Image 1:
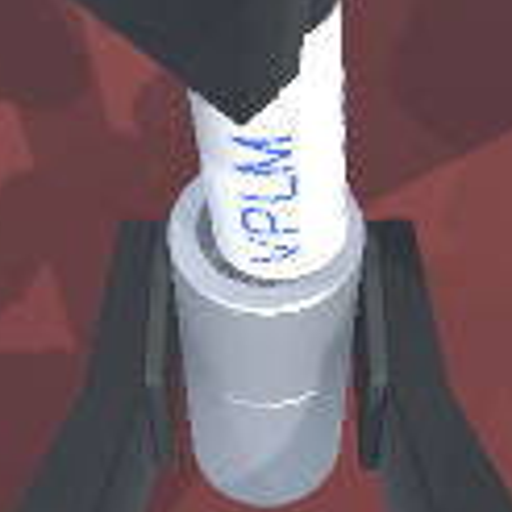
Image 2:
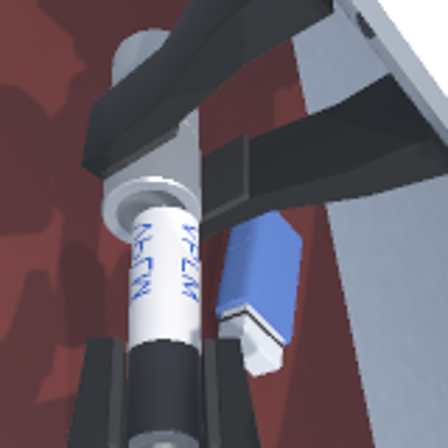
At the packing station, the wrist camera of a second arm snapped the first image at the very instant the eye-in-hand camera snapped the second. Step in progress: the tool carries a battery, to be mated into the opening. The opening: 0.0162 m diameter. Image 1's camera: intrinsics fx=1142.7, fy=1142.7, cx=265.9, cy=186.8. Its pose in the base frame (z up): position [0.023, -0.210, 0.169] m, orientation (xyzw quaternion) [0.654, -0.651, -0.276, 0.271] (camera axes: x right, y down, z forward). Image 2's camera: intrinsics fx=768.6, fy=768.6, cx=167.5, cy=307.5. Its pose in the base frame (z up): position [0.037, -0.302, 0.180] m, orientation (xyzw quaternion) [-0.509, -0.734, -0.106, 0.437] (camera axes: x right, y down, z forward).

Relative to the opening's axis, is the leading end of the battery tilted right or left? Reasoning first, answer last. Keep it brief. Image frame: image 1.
Leading end at (280, 227)
10 mm back along its center line: (274, 164)
If it were straight, that would be at (281, 170)
The difference has a component of 7.7 px left
At about 10.01 px/mm, that's 7.7 / 10.01 = 0.8 mm
Its back end leans asin(0.8 / 10) = 5° that way, so its leading end points right
=> Right

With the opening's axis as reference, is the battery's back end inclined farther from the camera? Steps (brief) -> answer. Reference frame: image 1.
If it were straight, the battery would be seen about 35° from end-on
It's seen about 39° from end-on
Its back end leans 39 - 35 = 4° farther from the camera, so its leading end points closer to the camera
=> Yes

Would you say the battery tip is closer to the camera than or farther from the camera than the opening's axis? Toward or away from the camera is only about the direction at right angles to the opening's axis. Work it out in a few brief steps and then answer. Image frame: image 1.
Image 1: leading end at (280, 227), opening at (266, 227)
Image 2: leading end at (165, 225), opening at (151, 215)
Let g be the gap along the axis, d the offset away from image 1's camera, and s the offset to the right in image 1
s ≈ 1.6 mm
In image 1 it looks -0.1 mm out along the axis: 0.57 g + 0.82 d - 0.01 s = -0.1
In image 2 it looks 3.0 mm across the axis (right is positive): -0.74 d - 0.68 s = 3.0
Solving: g = 7.8 mm, d = -5.5 mm
=> Closer
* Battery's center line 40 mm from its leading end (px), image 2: (163, 395)
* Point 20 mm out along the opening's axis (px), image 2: (150, 284)
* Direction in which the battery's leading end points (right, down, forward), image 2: [0.01, -0.85, 0.52]
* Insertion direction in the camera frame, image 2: [0.00, -0.79, 0.61]
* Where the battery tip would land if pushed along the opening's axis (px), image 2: (165, 200)
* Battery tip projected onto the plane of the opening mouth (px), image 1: (280, 267)

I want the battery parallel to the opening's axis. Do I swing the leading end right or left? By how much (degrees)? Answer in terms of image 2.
0 degrees

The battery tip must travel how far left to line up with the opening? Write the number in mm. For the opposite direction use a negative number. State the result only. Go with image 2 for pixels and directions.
3.1

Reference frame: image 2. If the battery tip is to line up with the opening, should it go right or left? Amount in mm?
Left, 3.1 mm
